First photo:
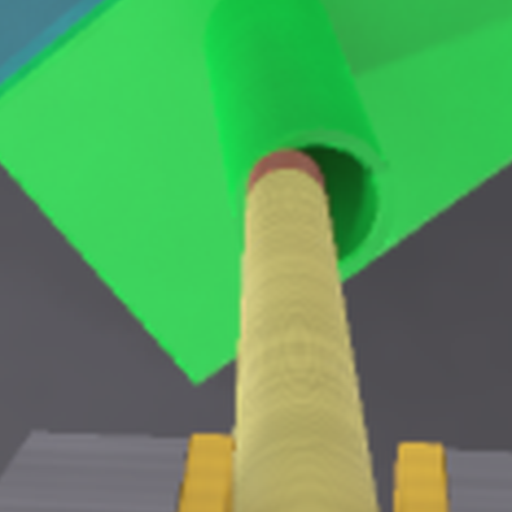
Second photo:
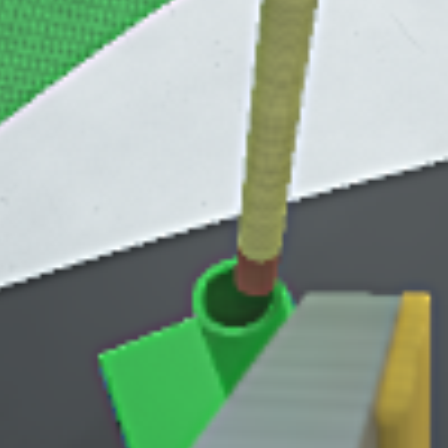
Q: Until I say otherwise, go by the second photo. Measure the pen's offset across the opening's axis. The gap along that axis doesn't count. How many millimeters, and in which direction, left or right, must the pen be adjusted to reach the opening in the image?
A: 3.7 mm, left
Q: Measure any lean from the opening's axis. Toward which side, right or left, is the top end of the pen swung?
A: right
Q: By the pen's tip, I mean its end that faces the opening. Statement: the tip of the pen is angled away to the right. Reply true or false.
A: false
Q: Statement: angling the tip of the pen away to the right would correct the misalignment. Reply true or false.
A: true
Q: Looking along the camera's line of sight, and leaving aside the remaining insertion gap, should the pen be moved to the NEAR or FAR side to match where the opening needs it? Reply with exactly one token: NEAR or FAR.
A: NEAR
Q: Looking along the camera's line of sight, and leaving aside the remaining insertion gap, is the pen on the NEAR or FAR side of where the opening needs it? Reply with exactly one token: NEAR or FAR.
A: FAR
